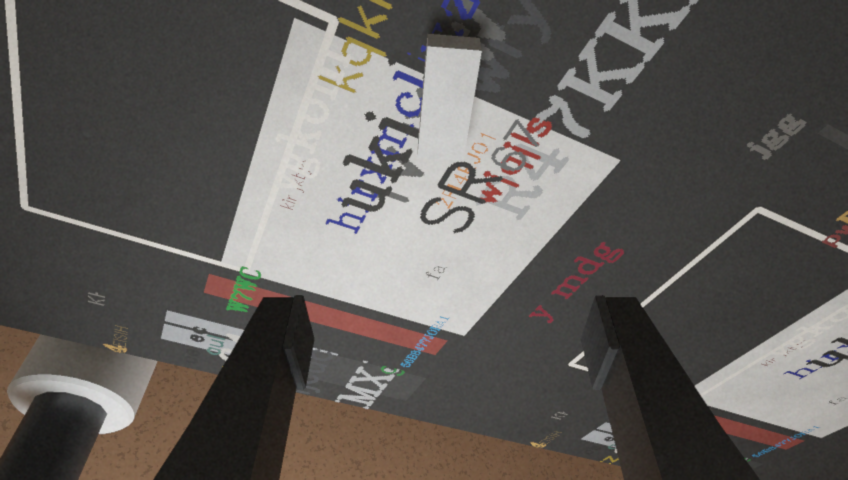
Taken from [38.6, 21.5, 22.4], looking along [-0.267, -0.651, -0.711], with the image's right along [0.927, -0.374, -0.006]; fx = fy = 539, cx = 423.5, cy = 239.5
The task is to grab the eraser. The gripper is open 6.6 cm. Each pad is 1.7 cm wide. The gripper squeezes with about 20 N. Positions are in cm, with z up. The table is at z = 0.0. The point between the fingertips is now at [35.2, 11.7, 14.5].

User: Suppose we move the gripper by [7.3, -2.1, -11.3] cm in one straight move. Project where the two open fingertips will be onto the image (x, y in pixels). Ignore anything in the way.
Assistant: [554, 64] and [730, 63]

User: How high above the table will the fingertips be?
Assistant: 3.2 cm

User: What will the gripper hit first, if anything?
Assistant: Nothing
